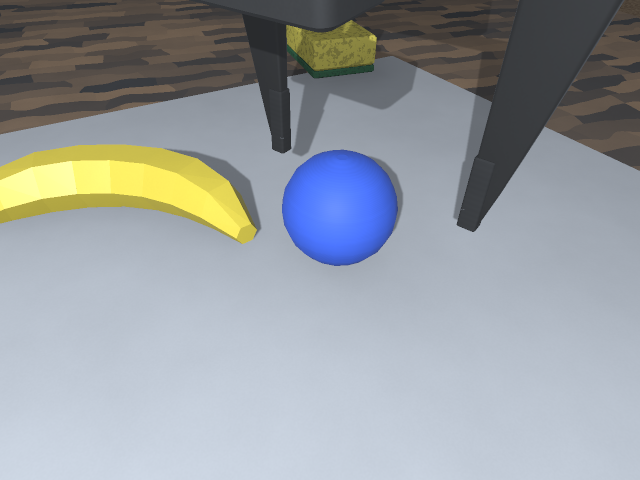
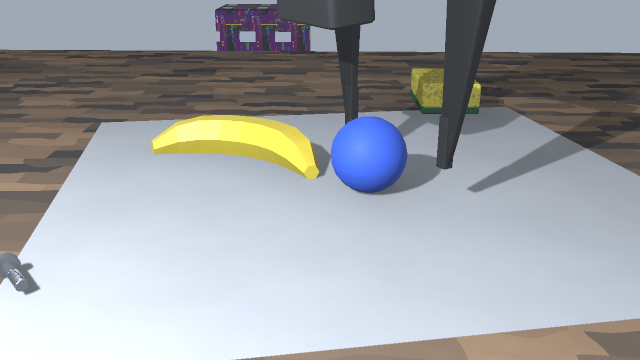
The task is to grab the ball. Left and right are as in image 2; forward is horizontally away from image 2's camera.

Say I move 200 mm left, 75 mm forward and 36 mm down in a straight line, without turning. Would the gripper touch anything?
Yes.
